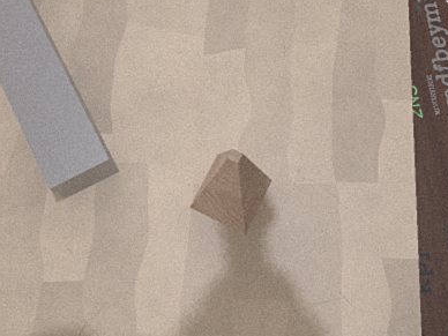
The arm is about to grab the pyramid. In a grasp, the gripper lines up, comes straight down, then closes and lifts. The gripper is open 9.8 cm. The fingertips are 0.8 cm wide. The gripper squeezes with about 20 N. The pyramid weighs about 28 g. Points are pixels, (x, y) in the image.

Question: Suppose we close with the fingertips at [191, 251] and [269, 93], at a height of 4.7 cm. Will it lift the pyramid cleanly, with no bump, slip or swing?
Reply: Yes.
